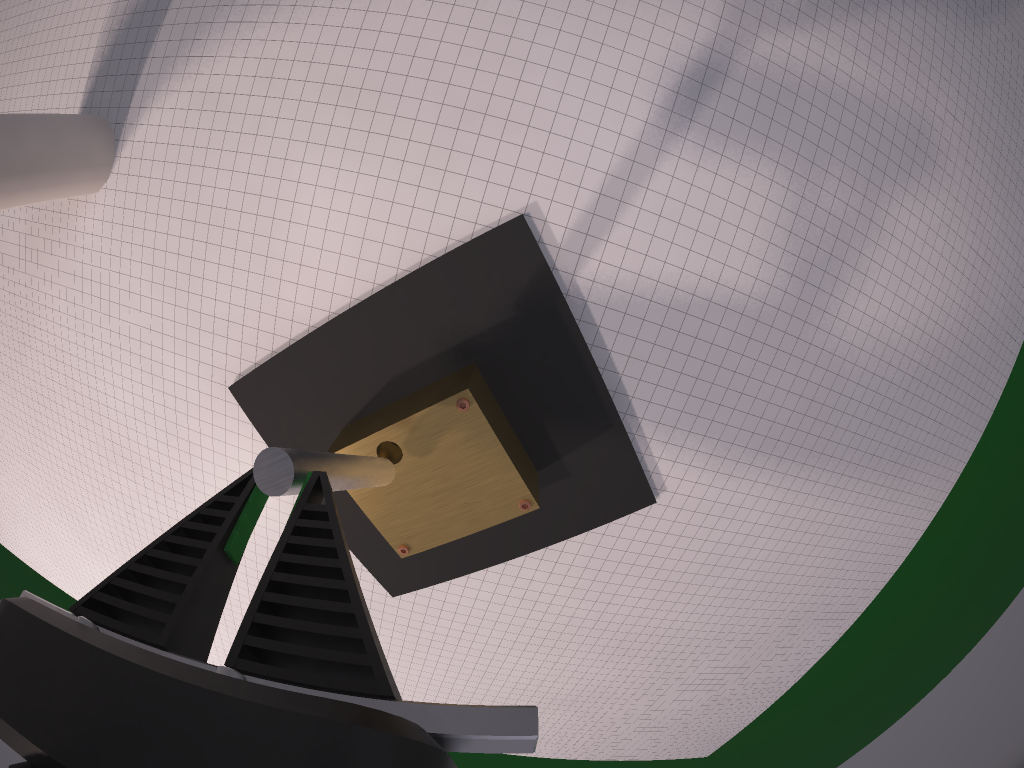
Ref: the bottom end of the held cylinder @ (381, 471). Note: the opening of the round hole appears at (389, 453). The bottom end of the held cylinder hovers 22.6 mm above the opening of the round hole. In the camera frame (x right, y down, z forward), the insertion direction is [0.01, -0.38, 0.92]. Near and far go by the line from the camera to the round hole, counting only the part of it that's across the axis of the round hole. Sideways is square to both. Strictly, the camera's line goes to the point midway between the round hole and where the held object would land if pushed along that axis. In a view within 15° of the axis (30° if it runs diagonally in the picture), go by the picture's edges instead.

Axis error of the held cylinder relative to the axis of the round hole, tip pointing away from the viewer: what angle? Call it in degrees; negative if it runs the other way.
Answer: 29

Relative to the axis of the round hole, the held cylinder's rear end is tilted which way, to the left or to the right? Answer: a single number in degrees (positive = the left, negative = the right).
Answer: 16

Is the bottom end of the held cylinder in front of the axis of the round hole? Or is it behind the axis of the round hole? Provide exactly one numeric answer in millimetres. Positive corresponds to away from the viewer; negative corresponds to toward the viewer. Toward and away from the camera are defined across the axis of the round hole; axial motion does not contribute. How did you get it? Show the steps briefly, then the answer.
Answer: Tip at (381, 471), round hole at (389, 453)
Gap along the axis ≈ 22.6 mm
Pushed straight in, it lands at (393, 445)
Its miss has a component of 8.6 px toward the viewer
Scale that way ≈ 1.75 px/mm
Offset = 8.6 / 1.75 = 4.9 mm
Answer: -4.9

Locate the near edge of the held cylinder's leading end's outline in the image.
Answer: (389, 460)

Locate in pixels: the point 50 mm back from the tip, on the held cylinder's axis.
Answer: (335, 472)

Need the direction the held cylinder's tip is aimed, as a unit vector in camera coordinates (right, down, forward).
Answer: [0.04, 0.18, 0.98]
